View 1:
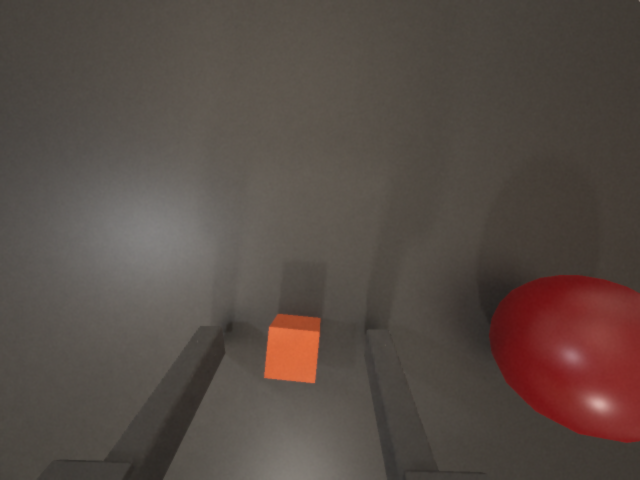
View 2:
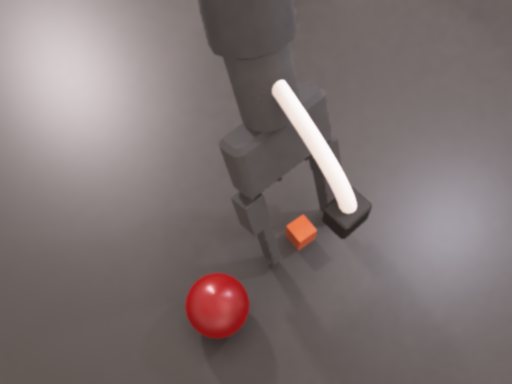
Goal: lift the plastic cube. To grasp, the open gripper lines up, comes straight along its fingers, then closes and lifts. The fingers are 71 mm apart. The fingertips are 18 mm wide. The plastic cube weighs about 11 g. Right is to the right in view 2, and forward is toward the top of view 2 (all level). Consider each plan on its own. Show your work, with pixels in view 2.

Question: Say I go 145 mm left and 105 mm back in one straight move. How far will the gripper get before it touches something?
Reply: Path of the gripper's tip: (301, 234) to (158, 331)
Height above the table: 9 mm to 9 mm
After 24 mm, a finger hits the plastic cube at (302, 217).
Answer: About 24 mm

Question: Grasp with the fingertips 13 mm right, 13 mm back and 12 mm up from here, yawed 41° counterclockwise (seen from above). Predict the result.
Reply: Open fingertips: (312, 272) and (318, 210)
Their height above the table: 22 mm
Way in: clear.
The fingers overlap it by 5 mm from their tips.
They meet a corner or a slope.
That's too steep for friction to hold.
Answer: It slips out as the fingers close.
